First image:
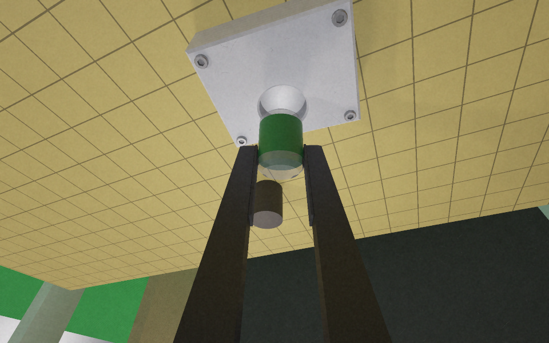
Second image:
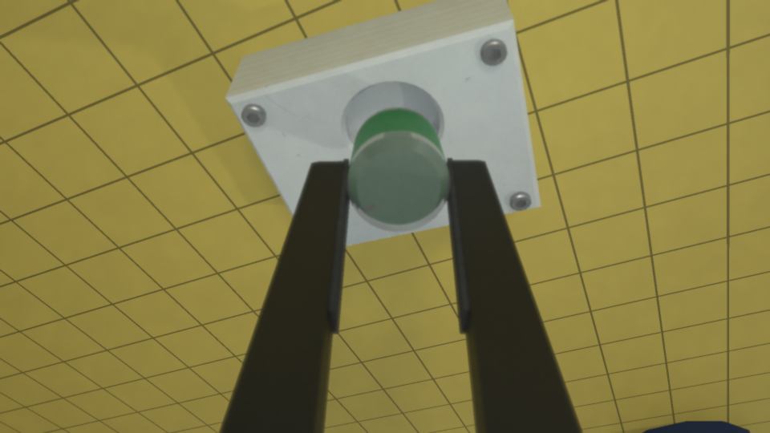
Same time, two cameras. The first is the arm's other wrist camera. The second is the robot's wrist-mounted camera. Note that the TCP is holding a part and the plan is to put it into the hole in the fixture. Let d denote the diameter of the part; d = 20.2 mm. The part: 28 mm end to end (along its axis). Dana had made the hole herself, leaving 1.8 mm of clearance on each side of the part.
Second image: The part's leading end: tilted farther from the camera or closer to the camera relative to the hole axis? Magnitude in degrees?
19° farther

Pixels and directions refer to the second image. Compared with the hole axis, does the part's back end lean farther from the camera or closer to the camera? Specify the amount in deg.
19° closer

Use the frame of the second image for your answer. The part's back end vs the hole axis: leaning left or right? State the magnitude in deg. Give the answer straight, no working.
1° right

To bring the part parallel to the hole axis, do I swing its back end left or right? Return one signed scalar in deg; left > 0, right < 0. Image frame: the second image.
1

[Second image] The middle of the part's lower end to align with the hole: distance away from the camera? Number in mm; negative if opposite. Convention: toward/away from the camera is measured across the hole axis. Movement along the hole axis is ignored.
0.2
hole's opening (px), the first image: [282, 108]
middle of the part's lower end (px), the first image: [280, 119]
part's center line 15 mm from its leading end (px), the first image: [280, 146]
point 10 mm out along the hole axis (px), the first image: [283, 120]
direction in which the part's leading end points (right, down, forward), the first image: [0.02, -0.92, 0.40]
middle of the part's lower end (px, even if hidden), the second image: [396, 147]
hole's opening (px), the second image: [392, 127]
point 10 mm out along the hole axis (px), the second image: [392, 151]
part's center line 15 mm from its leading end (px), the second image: [397, 167]
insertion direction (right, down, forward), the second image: [0.01, -0.68, 0.73]
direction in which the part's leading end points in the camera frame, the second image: [0.01, -0.40, 0.92]
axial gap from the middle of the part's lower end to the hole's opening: 8.8 mm
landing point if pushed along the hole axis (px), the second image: [396, 126]
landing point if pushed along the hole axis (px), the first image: [280, 108]
